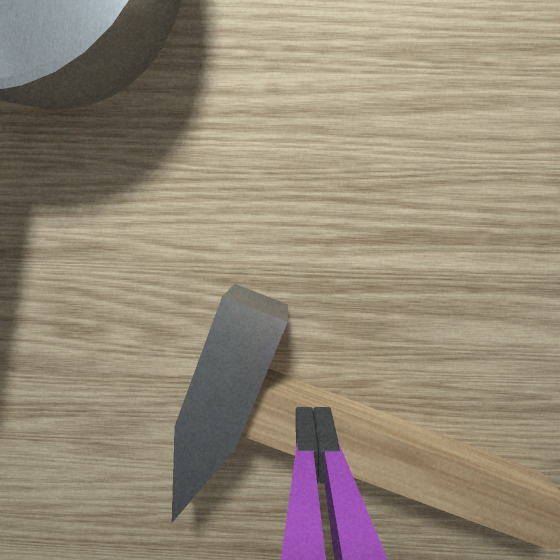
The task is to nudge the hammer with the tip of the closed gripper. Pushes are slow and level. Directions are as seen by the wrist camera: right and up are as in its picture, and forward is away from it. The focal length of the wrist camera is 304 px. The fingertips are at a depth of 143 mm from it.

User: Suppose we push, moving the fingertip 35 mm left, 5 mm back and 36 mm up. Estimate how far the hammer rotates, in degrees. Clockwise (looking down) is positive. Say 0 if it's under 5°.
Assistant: -25

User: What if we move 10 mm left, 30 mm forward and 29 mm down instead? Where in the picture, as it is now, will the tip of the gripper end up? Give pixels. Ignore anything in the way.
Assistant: (289, 446)

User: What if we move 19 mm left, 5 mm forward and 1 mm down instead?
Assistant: (273, 417)

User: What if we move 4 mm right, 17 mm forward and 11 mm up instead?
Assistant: (316, 385)

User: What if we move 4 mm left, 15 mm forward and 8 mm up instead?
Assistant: (302, 391)
